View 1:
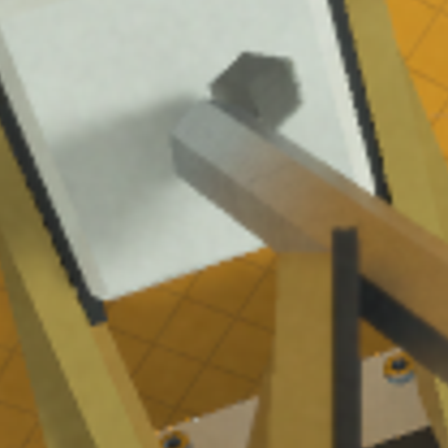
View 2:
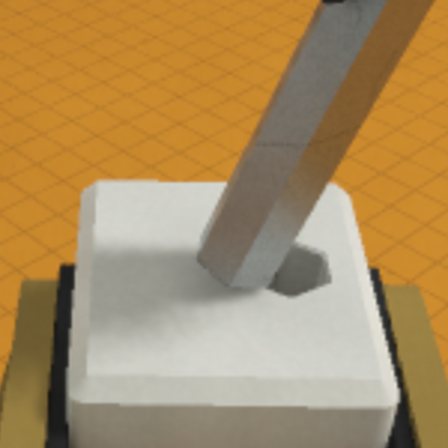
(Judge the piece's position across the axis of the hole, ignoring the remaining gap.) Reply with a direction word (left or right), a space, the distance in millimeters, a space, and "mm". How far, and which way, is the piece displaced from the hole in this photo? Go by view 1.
left 5.9 mm
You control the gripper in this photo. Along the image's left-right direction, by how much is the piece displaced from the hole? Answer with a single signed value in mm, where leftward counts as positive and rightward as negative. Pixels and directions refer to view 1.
+5.9 mm
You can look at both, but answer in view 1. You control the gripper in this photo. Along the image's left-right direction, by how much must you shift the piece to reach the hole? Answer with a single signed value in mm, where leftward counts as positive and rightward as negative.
-5.9 mm
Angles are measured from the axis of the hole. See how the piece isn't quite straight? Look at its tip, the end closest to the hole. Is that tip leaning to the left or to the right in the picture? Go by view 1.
Left
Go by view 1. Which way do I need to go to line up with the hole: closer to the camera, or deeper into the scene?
Closer to the camera.
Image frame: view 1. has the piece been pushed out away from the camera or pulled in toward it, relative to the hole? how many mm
pushed out away from the camera, 1.4 mm
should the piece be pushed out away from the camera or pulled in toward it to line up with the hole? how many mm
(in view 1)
pulled in toward the camera, 1.4 mm
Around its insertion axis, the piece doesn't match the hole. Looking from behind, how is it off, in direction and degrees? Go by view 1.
Clockwise by 10°
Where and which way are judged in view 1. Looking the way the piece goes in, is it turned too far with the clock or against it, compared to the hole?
With it
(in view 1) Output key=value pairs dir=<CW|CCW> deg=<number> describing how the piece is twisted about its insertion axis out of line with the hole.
dir=CW deg=10
